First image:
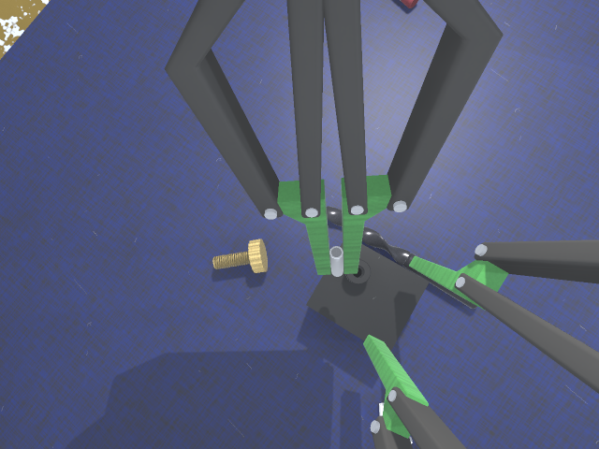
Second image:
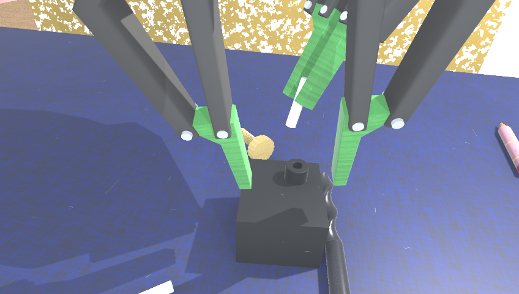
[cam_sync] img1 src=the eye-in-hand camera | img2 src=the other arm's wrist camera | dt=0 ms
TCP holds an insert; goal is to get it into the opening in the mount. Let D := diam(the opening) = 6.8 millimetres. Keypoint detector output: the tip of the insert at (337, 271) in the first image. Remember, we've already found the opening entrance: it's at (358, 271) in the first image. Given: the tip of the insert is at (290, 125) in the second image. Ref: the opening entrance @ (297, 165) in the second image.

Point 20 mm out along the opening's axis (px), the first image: (360, 271)
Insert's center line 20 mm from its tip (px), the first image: (336, 259)
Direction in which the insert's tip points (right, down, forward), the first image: [0.11, 0.39, 0.91]
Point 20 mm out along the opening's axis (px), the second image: (301, 138)
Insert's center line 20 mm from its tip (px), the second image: (300, 95)
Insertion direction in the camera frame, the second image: [-0.04, 0.82, 0.57]
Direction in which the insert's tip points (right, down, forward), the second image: [-0.27, 0.86, 0.44]
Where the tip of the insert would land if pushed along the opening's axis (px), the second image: (287, 154)
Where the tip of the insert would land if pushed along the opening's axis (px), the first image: (337, 271)
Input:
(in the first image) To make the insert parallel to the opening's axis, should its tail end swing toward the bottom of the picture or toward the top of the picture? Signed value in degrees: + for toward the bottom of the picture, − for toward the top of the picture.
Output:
15
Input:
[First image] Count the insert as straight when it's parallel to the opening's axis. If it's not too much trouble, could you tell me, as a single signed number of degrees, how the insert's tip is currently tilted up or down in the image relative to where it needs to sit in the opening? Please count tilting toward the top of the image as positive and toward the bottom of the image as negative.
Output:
-15°
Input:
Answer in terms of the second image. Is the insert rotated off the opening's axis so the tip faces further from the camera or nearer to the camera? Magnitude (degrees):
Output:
Nearer, 9 deg
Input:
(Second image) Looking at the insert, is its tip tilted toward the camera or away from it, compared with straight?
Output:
toward
